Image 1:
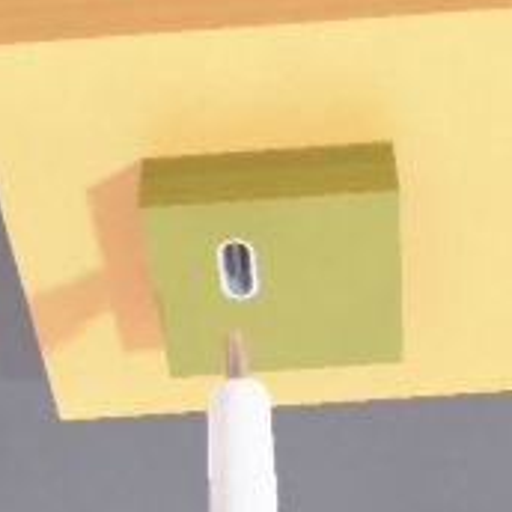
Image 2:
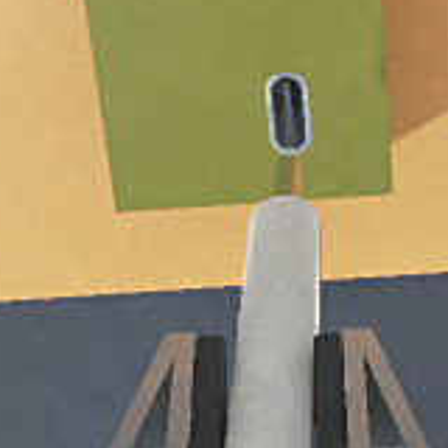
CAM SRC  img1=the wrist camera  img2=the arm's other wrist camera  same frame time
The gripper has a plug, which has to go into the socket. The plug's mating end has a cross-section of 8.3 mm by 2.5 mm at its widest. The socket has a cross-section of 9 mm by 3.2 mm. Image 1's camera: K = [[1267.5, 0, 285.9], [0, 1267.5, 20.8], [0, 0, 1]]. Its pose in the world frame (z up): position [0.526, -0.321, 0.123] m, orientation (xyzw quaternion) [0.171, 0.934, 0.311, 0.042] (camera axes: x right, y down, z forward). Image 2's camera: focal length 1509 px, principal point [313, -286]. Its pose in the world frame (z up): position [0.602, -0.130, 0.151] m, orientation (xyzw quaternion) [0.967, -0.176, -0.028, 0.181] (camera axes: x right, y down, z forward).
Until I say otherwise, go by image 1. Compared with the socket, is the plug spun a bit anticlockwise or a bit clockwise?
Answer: clockwise
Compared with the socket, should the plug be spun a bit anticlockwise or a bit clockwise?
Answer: anticlockwise
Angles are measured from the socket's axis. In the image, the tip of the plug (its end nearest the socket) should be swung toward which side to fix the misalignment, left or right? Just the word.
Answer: right
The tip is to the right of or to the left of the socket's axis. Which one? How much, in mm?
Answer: 0.2 mm left
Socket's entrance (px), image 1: [237, 269]
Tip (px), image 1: [235, 353]
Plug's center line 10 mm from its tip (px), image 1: [239, 432]
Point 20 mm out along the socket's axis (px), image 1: [237, 413]
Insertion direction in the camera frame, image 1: [-0.03, -0.60, 0.80]
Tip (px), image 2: [289, 189]
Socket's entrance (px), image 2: [288, 113]
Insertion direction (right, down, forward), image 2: [-0.01, -0.36, 0.93]
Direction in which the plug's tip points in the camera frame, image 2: [0.03, -0.35, 0.94]
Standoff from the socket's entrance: 12.1 mm
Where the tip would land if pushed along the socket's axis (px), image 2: [290, 112]
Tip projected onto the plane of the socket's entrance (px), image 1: [236, 270]
